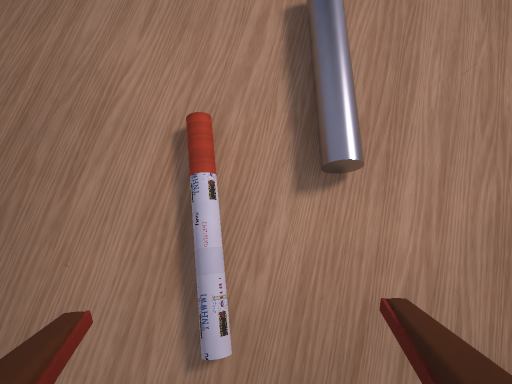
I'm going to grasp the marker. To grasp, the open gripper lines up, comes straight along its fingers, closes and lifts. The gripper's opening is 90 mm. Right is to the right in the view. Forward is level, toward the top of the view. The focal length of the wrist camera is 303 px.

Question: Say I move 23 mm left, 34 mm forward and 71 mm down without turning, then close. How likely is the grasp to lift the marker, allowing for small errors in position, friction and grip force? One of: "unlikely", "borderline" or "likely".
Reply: borderline

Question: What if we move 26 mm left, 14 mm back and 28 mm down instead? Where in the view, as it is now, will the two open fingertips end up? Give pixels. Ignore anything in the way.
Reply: (56, 344) and (288, 333)

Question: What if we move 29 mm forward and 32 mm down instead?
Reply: (139, 235) and (343, 227)

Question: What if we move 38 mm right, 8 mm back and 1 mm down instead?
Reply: (214, 342) and (503, 329)
